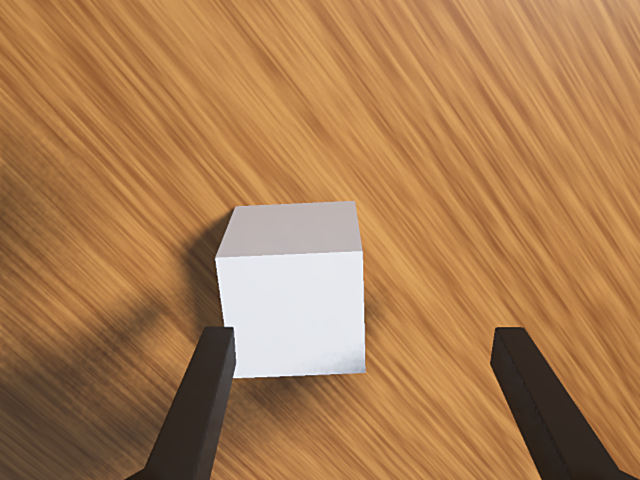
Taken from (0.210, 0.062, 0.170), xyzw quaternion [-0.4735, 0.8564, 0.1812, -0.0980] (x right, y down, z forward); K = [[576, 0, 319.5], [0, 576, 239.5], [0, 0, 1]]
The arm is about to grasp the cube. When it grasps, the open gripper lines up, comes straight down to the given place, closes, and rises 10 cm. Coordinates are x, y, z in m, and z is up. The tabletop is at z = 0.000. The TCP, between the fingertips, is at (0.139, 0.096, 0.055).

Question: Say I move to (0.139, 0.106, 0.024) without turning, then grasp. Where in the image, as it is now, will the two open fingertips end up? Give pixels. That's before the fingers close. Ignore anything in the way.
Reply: (219, 300) and (429, 301)

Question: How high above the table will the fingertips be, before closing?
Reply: 0.024 m

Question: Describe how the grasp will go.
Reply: It's held firmly, and lifts cleanly.
